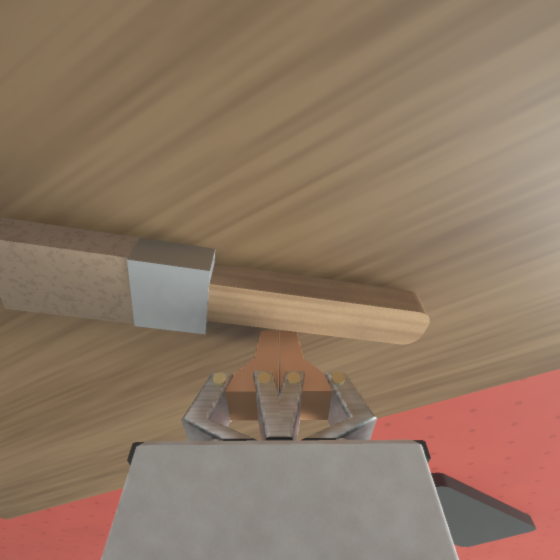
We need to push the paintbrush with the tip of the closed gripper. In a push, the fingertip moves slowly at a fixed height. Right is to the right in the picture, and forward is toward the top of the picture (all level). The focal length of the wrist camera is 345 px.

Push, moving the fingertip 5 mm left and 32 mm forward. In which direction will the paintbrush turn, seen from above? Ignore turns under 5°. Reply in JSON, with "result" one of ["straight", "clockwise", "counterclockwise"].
{"result": "counterclockwise"}

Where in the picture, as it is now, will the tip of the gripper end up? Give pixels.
(264, 287)

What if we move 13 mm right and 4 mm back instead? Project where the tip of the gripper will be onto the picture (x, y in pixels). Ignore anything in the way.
(308, 352)

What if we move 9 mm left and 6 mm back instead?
(257, 355)

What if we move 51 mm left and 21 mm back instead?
(167, 377)

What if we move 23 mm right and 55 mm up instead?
(358, 493)
